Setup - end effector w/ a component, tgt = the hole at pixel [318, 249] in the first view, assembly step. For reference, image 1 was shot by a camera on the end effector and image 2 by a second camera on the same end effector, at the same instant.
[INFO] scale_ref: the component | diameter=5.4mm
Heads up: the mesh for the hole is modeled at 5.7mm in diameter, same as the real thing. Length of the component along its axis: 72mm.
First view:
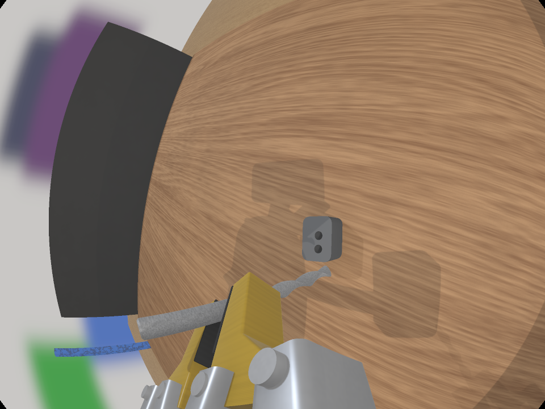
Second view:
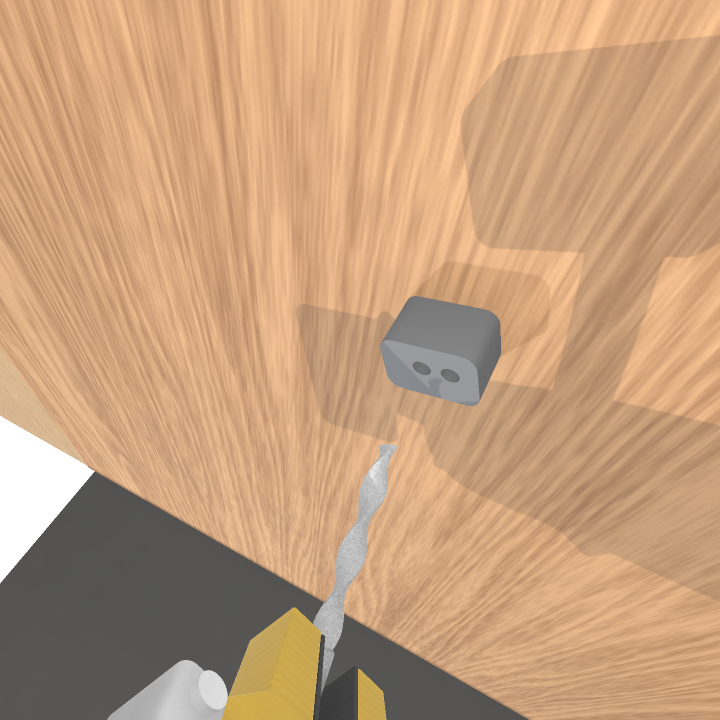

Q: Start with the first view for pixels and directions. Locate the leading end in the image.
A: (327, 271)

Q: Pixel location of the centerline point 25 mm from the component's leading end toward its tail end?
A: (286, 288)

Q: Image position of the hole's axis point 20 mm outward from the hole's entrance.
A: (301, 251)

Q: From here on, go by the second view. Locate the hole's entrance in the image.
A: (450, 375)

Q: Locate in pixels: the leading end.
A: (388, 446)

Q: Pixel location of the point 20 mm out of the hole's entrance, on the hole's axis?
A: (422, 431)

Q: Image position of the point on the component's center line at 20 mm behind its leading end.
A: (356, 539)

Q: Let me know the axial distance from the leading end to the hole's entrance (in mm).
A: 42

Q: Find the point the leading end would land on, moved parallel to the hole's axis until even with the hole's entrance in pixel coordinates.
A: (461, 311)

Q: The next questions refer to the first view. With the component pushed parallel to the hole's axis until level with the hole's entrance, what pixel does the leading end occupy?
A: (357, 259)

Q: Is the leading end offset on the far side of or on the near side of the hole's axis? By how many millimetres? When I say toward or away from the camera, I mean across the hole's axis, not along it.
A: 24 mm to the near side

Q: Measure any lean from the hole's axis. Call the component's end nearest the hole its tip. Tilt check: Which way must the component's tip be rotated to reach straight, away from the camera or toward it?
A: The tip must be rotated 9° away from the camera.

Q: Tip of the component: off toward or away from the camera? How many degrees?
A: Toward, 9°

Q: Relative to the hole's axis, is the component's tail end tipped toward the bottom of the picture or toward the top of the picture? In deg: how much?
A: 4 degrees down

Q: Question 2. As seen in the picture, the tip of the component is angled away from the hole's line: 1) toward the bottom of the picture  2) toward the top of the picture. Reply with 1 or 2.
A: 2
